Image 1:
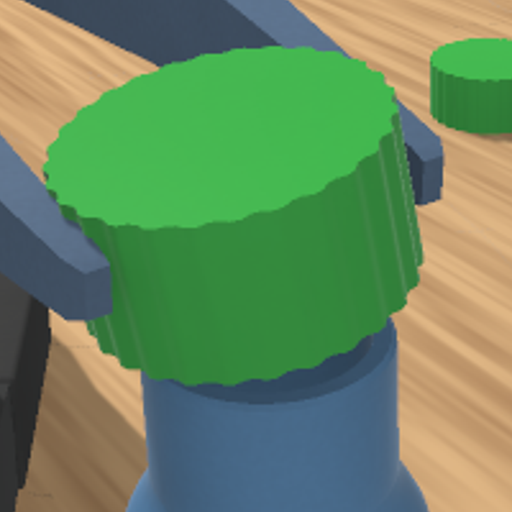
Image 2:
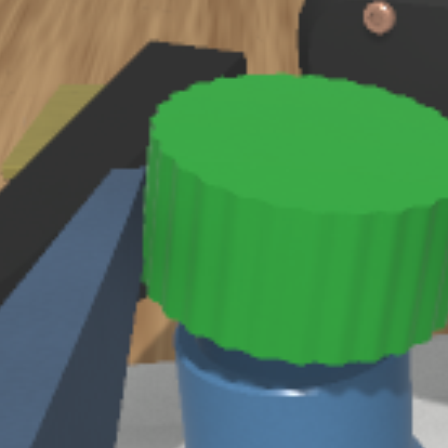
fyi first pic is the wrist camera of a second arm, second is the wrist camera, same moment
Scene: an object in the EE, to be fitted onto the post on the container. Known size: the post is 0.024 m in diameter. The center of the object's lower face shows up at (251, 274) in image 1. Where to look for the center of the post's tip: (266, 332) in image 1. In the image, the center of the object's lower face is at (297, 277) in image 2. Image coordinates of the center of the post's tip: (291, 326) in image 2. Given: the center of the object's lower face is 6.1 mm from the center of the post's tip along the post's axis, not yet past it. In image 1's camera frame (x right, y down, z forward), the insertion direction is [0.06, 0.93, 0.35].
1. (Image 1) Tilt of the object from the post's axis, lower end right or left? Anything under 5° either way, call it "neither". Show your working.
Lower end at (251, 274)
10 mm back along its center line: (229, 181)
If it were straight, that would be at (246, 175)
The difference has a component of 16.6 px left
At about 11.28 px/mm, that's 16.6 / 11.28 = 1.5 mm
Its tail end leans asin(1.5 / 10) = 9° that way, so its lower end points right
So: Right
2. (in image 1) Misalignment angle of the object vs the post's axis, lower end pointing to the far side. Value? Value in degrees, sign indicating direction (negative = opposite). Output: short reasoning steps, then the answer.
Lower end at (251, 274)
10 mm back along its center line: (229, 181)
If it were straight, that would be at (246, 175)
The difference has a component of 3.6 px to the near side
At about 4.92 px/mm, that's 3.6 / 4.92 = 0.7 mm
Its tail end leans asin(0.7 / 10) = 4° that way, so its lower end points to the far side
So: 4
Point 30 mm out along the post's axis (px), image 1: (252, 28)
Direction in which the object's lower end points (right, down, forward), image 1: [0.21, 0.89, 0.41]
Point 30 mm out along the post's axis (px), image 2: (274, 48)
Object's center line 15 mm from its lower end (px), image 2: (316, 140)
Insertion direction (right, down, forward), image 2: [0.05, 0.96, 0.29]
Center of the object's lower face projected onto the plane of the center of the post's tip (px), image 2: (300, 329)
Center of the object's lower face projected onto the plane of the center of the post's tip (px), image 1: (254, 332)
